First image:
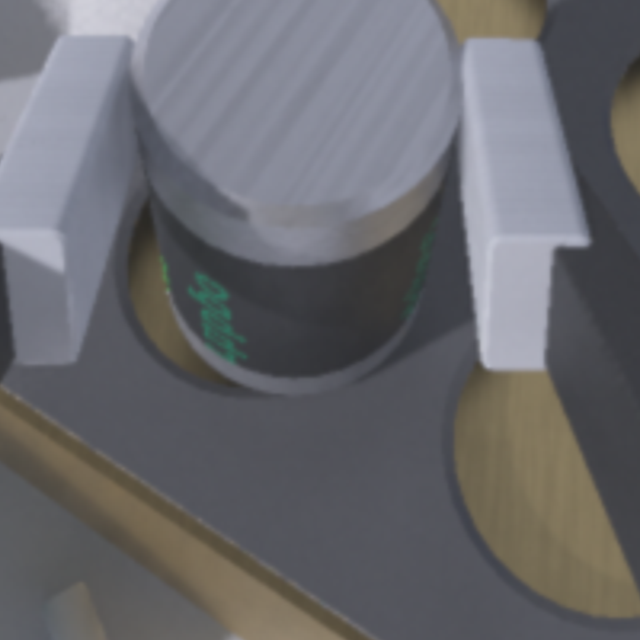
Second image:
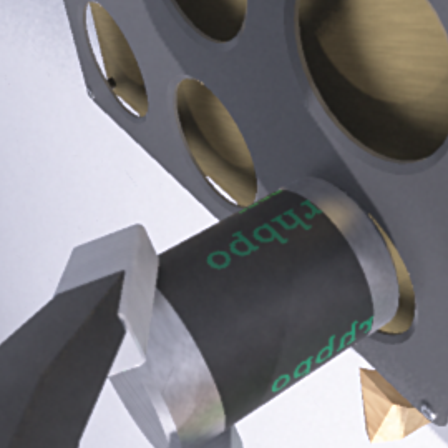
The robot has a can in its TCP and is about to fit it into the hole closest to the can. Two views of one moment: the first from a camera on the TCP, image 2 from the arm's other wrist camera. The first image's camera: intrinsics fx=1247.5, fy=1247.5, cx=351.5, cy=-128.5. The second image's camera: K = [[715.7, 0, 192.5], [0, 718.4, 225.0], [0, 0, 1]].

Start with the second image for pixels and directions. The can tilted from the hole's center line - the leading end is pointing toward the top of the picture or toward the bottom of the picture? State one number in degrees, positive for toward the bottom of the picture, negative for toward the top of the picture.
2
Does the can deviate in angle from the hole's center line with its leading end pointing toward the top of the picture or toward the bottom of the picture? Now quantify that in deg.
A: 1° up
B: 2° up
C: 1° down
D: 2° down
D
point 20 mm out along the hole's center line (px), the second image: (289,302)
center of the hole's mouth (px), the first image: (259,248)
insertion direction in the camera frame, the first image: [0.00, 0.64, 0.77]
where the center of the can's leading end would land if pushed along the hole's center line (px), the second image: (348,245)
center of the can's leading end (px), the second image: (343,249)
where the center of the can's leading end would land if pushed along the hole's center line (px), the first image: (296,269)
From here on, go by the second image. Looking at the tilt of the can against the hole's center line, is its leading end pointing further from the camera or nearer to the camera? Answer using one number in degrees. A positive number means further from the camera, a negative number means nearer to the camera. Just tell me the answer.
1
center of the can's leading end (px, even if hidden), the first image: (296,265)
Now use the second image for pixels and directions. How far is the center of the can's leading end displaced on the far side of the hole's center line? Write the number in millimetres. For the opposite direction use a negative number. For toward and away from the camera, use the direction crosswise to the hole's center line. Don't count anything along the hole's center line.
-6.5
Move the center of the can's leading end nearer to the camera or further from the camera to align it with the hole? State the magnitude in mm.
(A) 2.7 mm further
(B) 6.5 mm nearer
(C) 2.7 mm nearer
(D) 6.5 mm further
D
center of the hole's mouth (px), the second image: (346,264)
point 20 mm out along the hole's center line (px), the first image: (252,197)
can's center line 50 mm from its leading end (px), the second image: (183,344)
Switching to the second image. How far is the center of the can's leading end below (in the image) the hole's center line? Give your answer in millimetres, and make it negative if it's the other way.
-3.8
